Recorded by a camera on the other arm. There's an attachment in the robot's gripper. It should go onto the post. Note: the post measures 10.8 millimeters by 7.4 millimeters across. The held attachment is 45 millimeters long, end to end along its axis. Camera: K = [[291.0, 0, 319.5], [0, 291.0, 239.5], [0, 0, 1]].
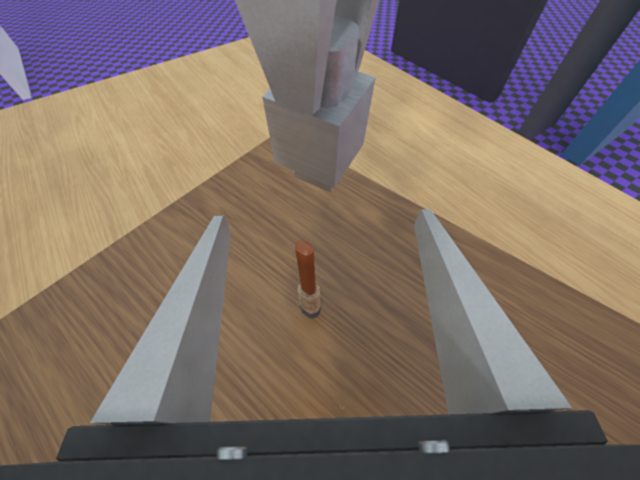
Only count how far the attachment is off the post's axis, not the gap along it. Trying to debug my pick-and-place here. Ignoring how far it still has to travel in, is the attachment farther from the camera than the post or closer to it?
Closer

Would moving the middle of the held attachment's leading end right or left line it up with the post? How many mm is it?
Left, 8.4 mm

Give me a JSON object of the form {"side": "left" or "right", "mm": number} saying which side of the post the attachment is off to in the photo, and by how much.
{"side": "right", "mm": 8.4}

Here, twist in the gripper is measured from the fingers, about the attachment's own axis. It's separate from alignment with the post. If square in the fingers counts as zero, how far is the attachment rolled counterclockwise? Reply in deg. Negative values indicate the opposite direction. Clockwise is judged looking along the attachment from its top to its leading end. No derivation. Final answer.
0

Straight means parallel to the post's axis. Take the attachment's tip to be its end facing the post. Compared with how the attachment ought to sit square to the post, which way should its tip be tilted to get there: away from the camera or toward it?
Toward it

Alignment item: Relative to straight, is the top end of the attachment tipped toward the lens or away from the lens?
The top end is tipped 7° toward the lens.

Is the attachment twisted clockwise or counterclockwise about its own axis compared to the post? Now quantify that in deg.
Counterclockwise, 9 degrees

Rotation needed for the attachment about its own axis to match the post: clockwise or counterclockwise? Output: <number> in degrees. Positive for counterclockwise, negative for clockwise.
-9

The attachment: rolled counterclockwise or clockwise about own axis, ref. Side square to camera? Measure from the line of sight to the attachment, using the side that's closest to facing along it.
Clockwise
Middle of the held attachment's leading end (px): (319,173)
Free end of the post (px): (304,246)
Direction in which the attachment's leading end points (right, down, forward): [-0.01, 0.46, 0.89]
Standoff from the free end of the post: 56.9 mm
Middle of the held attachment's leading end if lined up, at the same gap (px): (295,159)
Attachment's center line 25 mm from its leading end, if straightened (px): (318,105)
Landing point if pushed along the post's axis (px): (321,257)
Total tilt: 7 degrees
